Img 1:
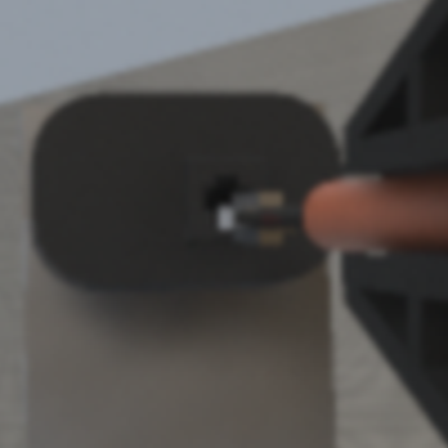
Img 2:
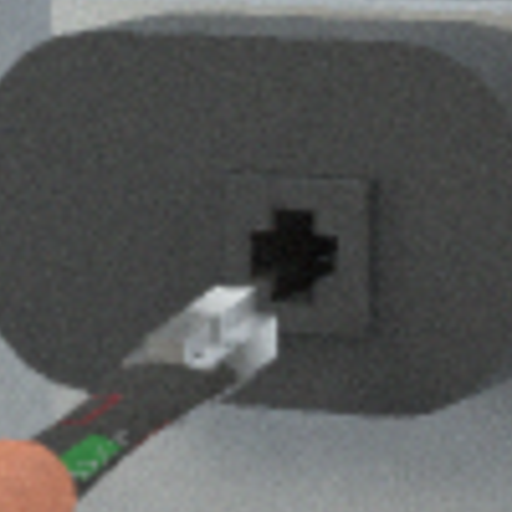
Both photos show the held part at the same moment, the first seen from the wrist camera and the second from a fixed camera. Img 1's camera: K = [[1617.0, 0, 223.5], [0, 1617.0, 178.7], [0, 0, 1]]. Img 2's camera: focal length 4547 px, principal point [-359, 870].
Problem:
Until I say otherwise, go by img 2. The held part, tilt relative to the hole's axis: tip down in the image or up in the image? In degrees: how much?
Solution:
7° up
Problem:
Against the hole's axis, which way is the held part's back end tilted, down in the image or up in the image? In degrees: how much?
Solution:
7° down
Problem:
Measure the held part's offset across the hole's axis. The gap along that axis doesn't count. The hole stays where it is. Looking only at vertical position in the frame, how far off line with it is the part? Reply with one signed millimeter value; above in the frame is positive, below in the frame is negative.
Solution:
-3.9 mm
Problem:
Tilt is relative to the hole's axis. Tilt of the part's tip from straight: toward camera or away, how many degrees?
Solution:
Away, 3°
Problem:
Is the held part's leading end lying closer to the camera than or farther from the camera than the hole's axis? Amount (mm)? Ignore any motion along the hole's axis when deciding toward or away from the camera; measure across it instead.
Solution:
1.1 mm farther
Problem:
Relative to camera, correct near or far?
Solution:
Near
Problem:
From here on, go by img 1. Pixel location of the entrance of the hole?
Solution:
[227, 199]
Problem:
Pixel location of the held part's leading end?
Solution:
[242, 219]
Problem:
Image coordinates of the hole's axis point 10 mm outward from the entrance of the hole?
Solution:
[237, 192]
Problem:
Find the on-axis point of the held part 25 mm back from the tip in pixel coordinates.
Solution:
[291, 217]
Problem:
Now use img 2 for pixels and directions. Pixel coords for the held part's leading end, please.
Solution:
[236, 330]
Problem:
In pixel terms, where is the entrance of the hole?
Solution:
[292, 257]
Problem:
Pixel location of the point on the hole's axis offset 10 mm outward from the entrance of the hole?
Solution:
[237, 276]
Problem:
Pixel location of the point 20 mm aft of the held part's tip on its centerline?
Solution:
[144, 398]
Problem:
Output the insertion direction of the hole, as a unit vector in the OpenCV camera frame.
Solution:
[0.53, -0.25, 0.81]
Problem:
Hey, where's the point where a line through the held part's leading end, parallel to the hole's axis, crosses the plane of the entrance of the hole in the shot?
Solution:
[296, 309]
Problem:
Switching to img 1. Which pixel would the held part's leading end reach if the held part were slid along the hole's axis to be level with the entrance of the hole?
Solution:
[230, 226]
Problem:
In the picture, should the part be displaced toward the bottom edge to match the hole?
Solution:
No
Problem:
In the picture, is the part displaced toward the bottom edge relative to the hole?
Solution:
Yes
